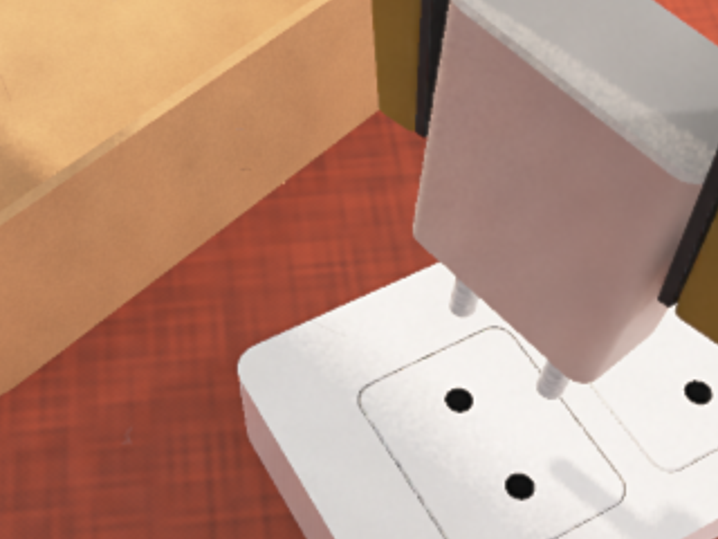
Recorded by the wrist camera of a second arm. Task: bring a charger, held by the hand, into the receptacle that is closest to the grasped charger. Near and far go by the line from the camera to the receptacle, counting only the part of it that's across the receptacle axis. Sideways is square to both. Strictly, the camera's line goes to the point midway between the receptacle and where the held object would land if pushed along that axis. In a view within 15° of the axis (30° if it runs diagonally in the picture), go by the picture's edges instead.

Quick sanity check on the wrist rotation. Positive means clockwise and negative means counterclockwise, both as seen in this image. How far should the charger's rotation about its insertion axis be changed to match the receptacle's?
12°
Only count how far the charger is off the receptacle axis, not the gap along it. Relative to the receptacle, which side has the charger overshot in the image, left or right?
Left
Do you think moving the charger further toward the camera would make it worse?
No
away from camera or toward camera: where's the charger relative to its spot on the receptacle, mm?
away from camera, 5.5 mm
